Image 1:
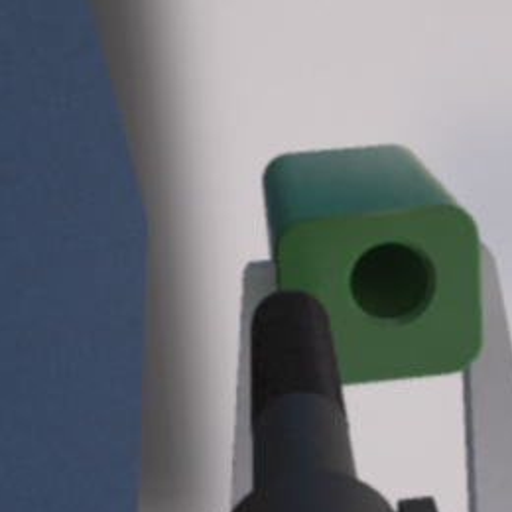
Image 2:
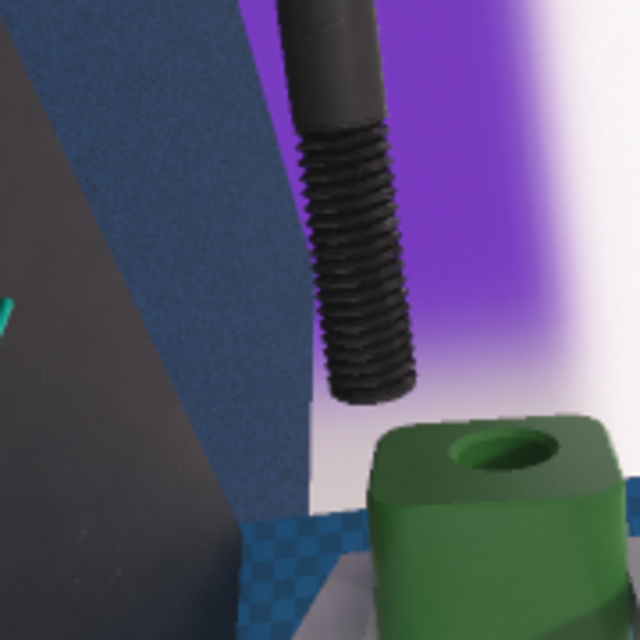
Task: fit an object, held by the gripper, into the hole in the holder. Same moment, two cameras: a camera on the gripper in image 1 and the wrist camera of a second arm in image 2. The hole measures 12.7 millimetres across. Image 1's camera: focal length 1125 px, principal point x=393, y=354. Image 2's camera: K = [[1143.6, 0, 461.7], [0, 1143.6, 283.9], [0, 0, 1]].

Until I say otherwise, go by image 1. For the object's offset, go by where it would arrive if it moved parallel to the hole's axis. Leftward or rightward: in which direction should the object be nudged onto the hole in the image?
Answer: Rightward
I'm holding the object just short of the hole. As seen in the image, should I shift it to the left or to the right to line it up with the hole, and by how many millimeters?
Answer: To the right, 16.5 mm
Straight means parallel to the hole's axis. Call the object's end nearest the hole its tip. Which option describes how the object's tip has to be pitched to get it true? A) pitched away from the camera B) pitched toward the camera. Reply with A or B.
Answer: A
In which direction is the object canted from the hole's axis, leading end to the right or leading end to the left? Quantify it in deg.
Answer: right, 2°
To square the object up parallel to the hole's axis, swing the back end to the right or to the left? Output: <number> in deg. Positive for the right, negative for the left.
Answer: 2
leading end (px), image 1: x=289, y=324
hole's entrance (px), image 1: x=390, y=283
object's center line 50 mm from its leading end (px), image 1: x=306, y=498
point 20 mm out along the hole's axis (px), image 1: x=409, y=322
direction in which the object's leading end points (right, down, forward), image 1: [-0.12, -0.40, 0.91]
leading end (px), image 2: x=373, y=388
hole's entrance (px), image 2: x=504, y=448
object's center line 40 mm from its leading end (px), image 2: x=335, y=82
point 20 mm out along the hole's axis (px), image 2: x=495, y=305
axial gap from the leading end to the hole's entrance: 10.3 mm
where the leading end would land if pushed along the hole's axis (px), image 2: x=380, y=460
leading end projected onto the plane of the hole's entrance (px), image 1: x=286, y=303
